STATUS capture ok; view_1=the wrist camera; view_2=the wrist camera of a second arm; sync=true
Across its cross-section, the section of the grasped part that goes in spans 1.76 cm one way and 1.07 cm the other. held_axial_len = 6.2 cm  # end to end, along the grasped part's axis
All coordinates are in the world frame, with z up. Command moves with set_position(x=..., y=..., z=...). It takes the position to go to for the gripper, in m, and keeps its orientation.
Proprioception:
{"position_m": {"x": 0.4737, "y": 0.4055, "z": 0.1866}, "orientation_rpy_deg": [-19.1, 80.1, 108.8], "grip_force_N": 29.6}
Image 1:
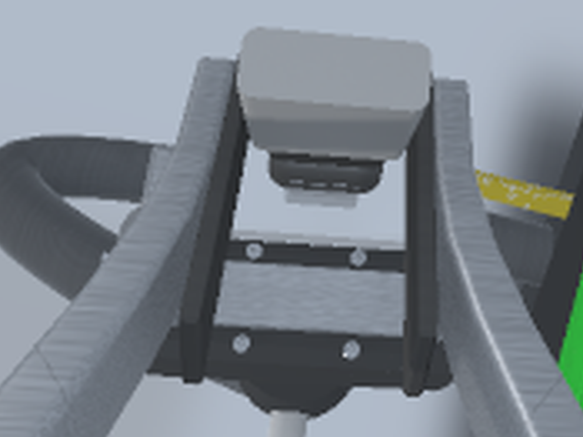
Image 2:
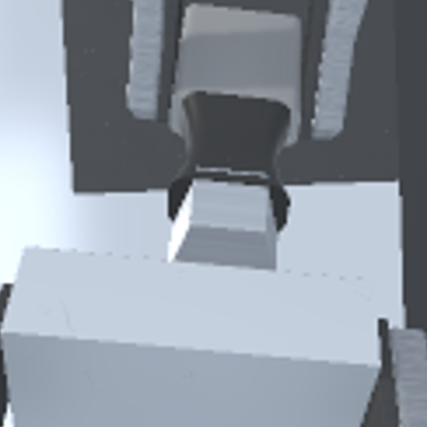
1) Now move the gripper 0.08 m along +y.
set_position(x=0.4737, y=0.4855, z=0.1866)
